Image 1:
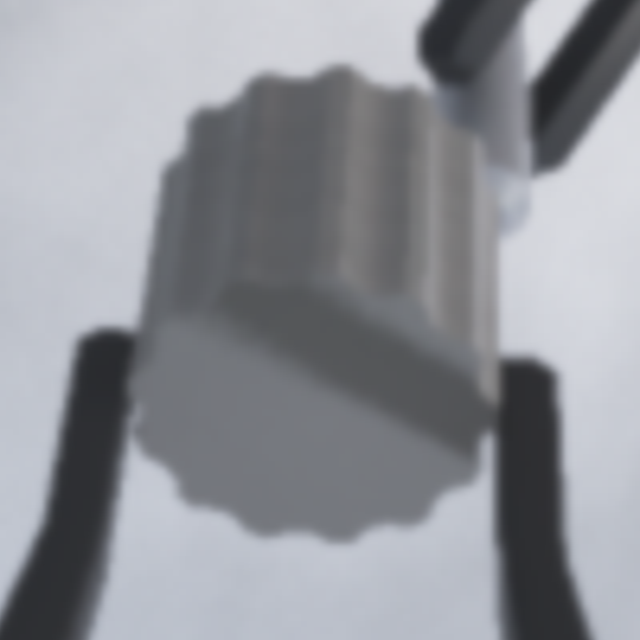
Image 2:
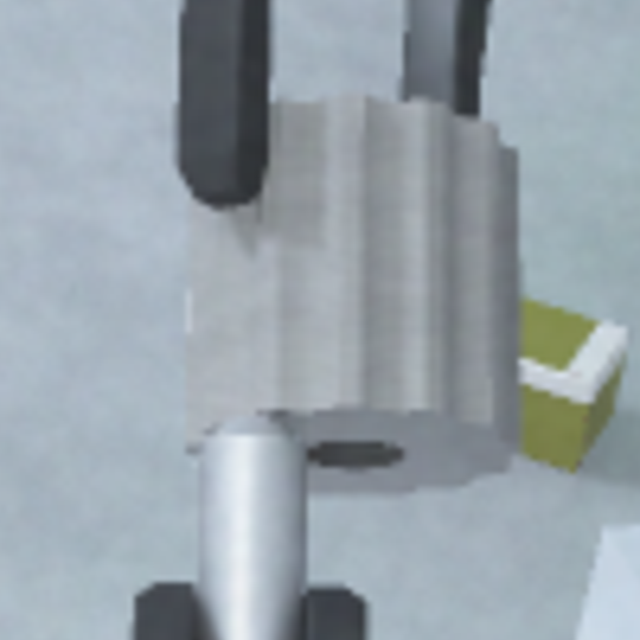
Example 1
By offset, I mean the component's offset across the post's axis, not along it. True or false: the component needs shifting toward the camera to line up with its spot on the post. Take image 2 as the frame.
True
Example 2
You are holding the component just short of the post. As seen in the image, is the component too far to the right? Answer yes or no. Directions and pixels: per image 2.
Yes
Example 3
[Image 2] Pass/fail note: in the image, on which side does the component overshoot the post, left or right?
Right
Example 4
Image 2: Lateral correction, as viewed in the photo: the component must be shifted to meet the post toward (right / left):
Left
